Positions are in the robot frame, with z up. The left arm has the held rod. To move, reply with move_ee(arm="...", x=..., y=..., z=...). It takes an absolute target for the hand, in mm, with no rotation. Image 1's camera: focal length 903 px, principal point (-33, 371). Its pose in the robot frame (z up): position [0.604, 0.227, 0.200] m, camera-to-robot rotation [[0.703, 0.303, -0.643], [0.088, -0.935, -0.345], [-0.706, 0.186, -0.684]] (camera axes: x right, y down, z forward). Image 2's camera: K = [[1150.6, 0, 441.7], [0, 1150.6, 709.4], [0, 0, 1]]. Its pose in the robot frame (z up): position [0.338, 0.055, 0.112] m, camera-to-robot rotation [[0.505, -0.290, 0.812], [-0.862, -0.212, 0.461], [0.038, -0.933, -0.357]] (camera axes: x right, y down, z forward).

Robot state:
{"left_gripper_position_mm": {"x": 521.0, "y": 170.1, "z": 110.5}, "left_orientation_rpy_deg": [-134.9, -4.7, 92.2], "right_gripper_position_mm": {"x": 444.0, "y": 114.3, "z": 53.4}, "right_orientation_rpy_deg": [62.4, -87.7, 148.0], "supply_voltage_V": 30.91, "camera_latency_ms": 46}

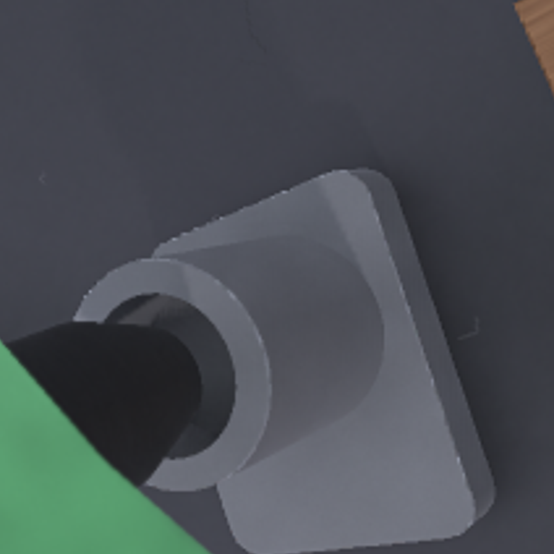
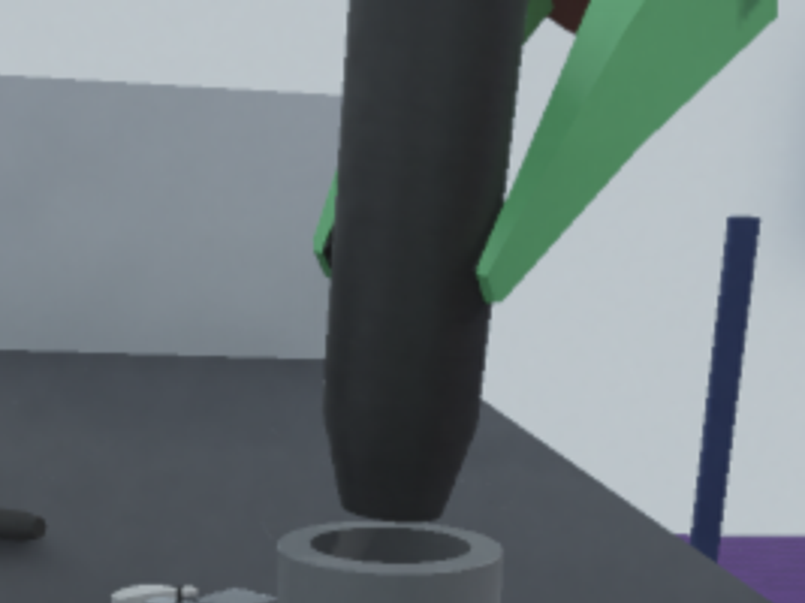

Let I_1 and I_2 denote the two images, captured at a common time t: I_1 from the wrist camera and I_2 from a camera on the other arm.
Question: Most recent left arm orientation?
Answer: [-134.9, -4.7, 92.2]
